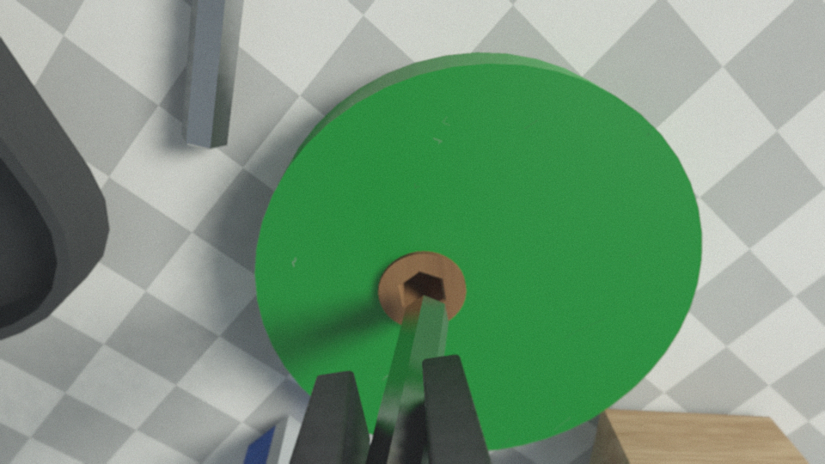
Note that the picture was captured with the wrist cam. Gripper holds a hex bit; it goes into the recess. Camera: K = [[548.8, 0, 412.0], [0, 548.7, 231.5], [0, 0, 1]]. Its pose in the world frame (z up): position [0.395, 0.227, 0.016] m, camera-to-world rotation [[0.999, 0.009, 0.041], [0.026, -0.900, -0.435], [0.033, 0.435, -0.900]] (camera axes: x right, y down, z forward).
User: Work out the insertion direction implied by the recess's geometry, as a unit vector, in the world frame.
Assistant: [0.00, 0.00, -1.00]
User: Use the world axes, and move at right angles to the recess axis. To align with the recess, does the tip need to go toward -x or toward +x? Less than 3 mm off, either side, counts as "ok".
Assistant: ok
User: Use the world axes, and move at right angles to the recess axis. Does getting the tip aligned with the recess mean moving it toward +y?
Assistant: Yes
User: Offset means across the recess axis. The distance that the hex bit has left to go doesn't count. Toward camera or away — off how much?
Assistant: 1.2 mm away from the camera.
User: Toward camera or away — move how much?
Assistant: 1.2 mm toward the camera.
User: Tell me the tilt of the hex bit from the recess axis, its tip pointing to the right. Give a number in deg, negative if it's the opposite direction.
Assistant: 10
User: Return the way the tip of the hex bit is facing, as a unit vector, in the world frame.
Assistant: [0.17, 0.03, -0.99]
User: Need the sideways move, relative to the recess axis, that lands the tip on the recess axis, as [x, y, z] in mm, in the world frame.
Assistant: [-0.8, 1.2, 0.0]
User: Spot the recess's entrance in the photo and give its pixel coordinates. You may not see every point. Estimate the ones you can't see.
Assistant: [422, 292]
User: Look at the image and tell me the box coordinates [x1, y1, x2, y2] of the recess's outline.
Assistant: [401, 273, 443, 311]
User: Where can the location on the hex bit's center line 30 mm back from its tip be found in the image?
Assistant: [405, 424]
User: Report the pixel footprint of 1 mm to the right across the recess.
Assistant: 4.7
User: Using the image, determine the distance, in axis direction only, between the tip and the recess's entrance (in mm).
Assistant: 5.9 mm
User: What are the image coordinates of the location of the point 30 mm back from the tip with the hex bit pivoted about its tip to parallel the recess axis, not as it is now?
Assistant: [438, 423]
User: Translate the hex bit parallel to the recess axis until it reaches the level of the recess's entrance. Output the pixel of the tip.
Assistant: [426, 297]
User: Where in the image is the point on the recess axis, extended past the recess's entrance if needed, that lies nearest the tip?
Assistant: [423, 308]
